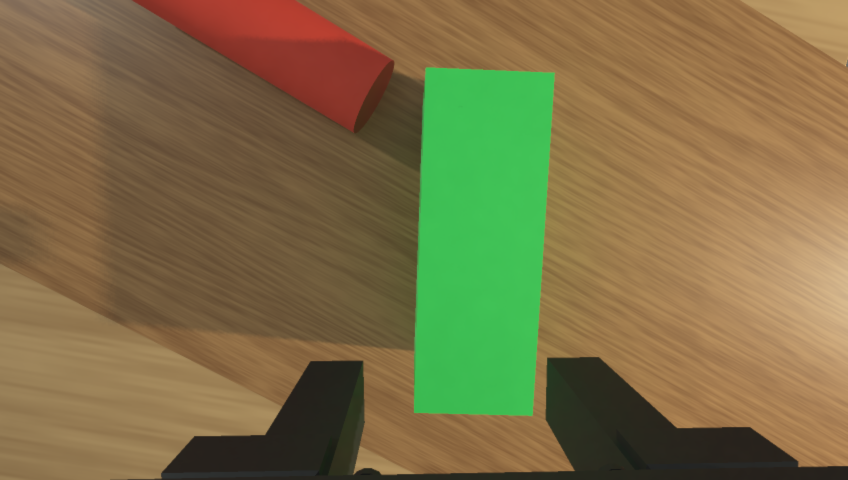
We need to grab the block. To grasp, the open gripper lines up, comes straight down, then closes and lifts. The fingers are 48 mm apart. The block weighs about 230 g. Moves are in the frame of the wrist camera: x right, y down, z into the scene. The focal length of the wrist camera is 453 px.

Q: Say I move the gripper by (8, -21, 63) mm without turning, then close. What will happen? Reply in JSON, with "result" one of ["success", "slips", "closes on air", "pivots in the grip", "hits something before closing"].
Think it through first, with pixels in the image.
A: Open fingertips: (405, 286) and (523, 285)
Their height above the table: 21 mm
Way in: clear.
The fingers overlap it by 37 mm from their tips.
Width at the pads: 40 mm
Once gripped, the pads press on it head-on.
Weight: about 230 g
Center of mass: (470, 239), 20 mm horizontally from the middle of where it's gripped
The pads can hold that.
Answer: {"result": "success"}

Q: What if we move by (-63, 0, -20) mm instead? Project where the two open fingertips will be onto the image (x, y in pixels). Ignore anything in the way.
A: (65, 418) and (283, 415)

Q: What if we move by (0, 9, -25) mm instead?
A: (349, 471) and (575, 467)

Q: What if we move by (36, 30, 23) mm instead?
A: (488, 458) and (639, 456)

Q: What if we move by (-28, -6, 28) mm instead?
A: (291, 343) and (437, 342)

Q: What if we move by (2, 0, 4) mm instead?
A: (373, 384) and (547, 381)

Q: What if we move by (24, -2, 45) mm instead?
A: (446, 342) and (576, 340)
